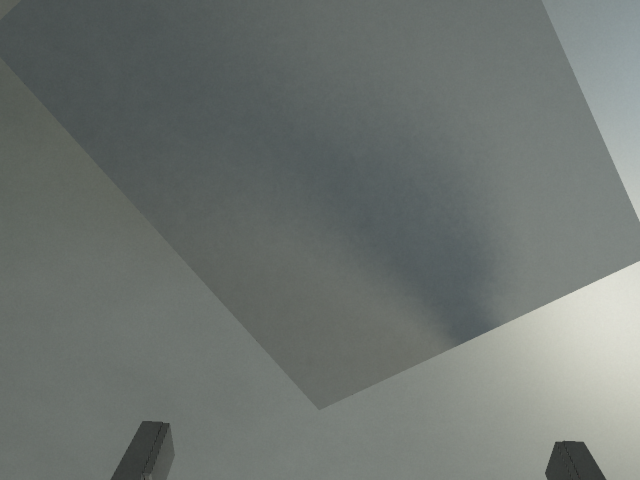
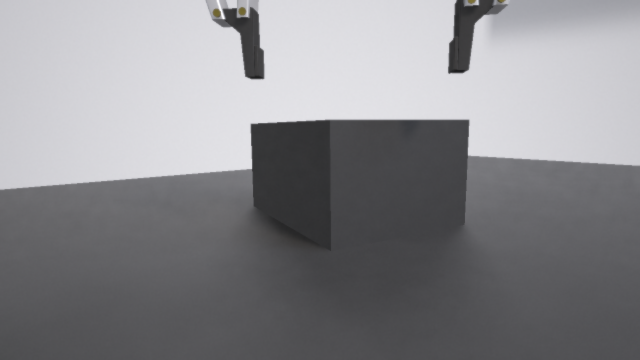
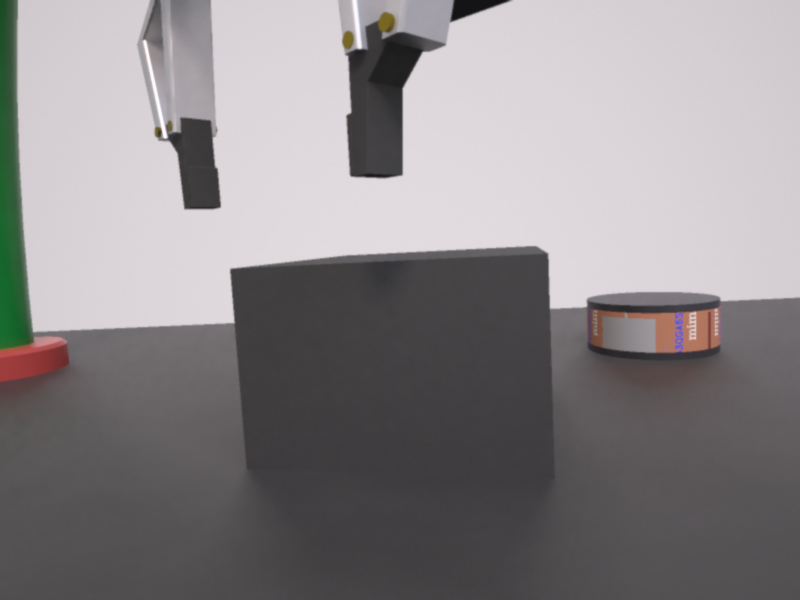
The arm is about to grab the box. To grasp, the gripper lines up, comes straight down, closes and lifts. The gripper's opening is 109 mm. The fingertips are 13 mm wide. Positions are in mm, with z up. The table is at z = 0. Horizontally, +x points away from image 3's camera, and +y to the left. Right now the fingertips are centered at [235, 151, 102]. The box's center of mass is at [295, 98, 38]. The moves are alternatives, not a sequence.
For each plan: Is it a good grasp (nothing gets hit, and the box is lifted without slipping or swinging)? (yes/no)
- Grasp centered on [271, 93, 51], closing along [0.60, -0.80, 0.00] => no
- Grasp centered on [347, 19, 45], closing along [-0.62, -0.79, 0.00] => no
